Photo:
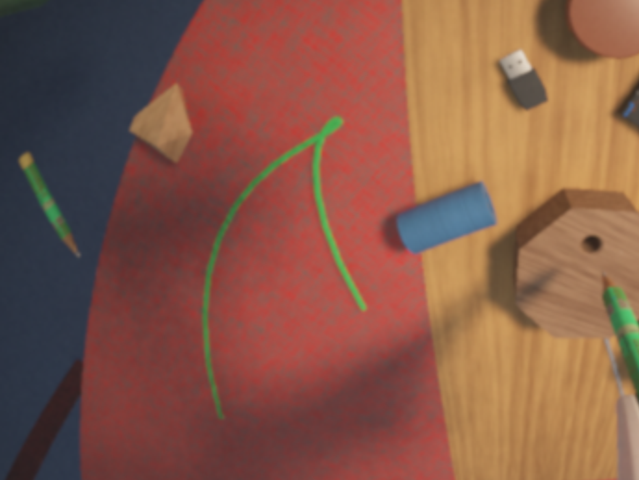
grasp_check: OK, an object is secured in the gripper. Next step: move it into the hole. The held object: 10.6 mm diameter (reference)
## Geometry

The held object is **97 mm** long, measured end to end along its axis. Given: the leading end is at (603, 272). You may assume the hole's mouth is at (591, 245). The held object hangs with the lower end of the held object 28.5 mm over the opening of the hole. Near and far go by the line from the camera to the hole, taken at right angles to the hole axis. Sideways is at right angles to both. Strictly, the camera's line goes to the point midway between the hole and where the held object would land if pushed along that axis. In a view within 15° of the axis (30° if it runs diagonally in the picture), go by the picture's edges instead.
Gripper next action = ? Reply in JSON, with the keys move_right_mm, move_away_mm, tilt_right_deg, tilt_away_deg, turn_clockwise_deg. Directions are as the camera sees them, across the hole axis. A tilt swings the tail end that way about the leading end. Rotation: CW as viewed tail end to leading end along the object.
{"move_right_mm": 0.0, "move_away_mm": 0.1, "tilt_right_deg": 0, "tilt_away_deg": 0, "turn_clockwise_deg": 0}
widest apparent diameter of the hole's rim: 21 px
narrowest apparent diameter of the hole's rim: 18 px
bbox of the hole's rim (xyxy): [581, 236, 601, 254]
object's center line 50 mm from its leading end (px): (629, 336)
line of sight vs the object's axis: 35 degrees
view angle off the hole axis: 31 degrees
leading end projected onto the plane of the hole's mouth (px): (591, 245)
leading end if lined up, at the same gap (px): (603, 272)
